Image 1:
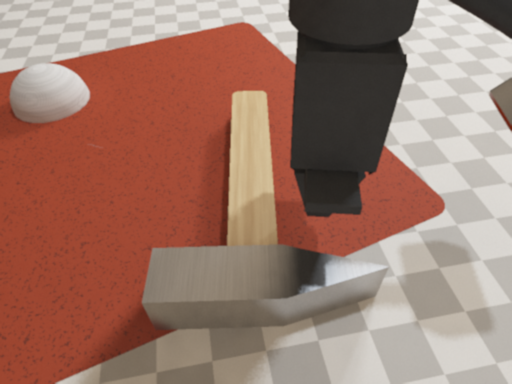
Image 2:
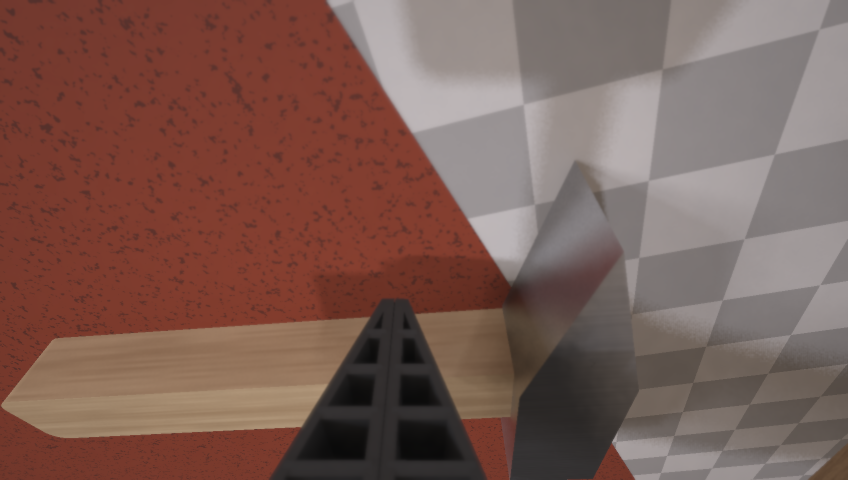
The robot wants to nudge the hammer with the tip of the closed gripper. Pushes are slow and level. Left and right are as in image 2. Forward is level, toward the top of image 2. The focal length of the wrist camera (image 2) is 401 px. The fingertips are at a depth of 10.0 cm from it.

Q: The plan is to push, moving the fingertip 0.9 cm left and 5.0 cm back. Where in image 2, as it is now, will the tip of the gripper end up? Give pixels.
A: [376, 408]

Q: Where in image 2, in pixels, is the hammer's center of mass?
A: [531, 377]

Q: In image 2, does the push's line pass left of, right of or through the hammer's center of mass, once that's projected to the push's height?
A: Left of it

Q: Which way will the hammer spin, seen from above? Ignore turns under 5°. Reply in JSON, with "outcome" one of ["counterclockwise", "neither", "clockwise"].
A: {"outcome": "counterclockwise"}
